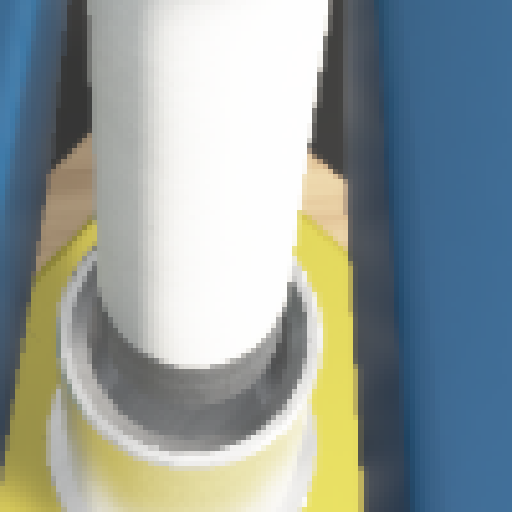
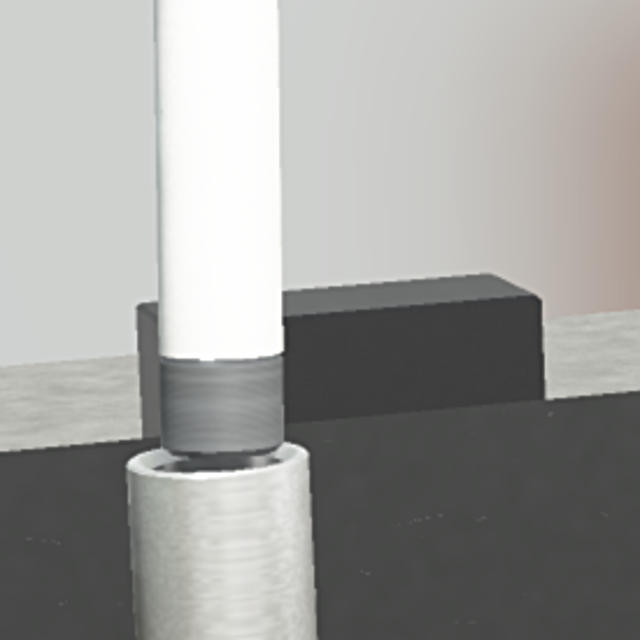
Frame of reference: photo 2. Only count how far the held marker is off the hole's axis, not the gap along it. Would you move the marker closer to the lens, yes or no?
Yes
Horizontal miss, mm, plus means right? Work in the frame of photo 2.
0.7 mm
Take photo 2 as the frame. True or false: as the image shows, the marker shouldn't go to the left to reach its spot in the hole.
False
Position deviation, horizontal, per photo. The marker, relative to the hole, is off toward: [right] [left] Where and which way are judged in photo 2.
Right
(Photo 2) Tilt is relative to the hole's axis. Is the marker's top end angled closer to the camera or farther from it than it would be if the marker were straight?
It's angled farther from the camera.
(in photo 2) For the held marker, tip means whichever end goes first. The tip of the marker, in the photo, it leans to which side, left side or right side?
left
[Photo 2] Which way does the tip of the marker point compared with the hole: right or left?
Left
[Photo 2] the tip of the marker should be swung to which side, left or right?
right
